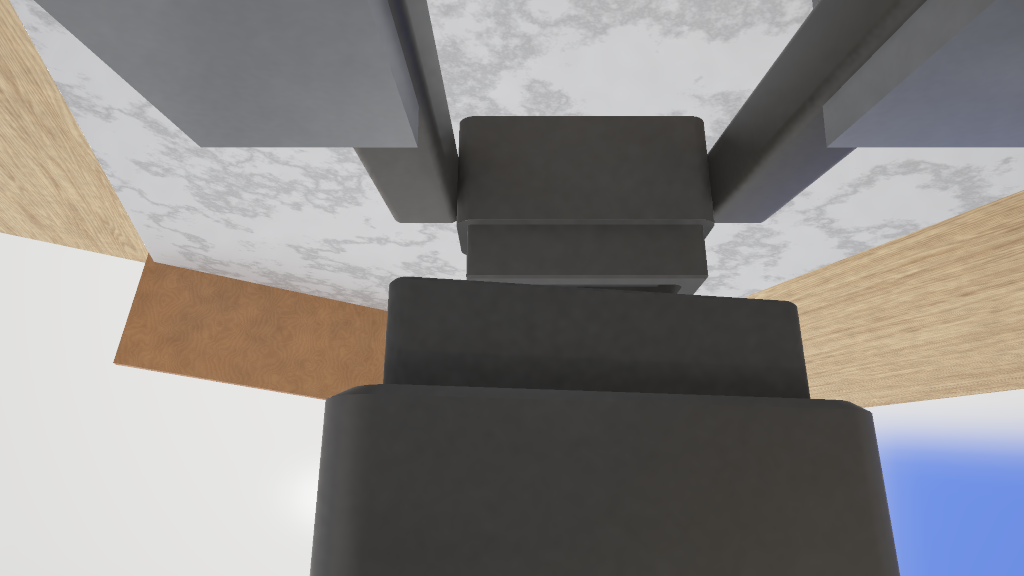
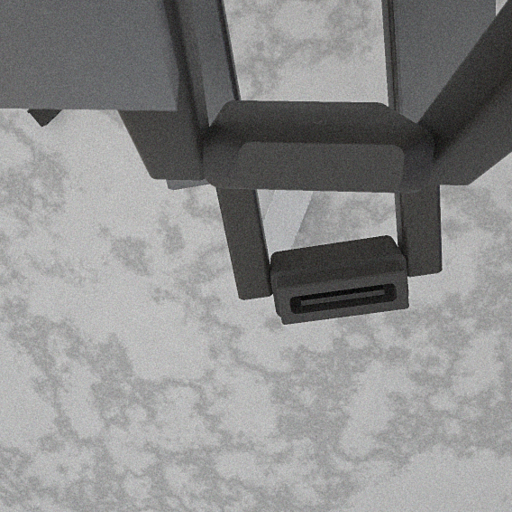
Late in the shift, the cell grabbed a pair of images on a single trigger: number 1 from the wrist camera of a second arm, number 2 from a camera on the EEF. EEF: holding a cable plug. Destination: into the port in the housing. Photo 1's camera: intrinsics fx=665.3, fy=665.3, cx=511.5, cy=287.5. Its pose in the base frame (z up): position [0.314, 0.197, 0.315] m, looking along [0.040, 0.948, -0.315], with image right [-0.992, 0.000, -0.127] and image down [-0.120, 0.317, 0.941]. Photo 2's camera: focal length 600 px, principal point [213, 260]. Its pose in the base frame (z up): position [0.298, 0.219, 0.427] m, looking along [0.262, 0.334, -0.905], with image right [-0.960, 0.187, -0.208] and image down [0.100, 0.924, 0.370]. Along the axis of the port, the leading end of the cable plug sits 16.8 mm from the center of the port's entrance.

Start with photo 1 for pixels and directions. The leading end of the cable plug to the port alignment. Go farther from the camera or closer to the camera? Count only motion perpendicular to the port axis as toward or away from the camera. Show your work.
Photo 1: tip at [598, 298], port at [583, 290]
Photo 2: tip at [301, 121], port at [342, 298]
Let g be the gap along the axis, d the offset away from photo 1's camera, and s the offset to the right in photo 1
s ≈ 1.2 mm
In photo 1 it looks 0.6 mm out along the axis: 0.95 g + 0.32 d = 0.6
In photo 2 it looks -36.8 mm out along the axis: 0.42 g + 0.91 d + 0.01 s = -36.8
Solving: g = 16.9 mm, d = -48.2 mm
Answer: Farther
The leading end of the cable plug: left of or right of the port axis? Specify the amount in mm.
Right, 1.2 mm
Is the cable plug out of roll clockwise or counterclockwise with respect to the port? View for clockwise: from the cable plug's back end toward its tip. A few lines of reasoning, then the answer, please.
Across its tip, its midline runs from [389, 286] to [784, 310]
Matched to the port, that would run from [392, 298] to [803, 298]
So it's rolled about 11° clockwise
Answer: Clockwise
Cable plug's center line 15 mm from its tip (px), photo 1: [608, 549]
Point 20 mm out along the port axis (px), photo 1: [589, 434]
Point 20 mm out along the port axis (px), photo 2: [352, 335]
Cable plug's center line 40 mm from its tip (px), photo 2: [316, 159]
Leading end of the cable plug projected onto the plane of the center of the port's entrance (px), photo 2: [298, 111]
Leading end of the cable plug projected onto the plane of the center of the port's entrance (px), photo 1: [588, 78]
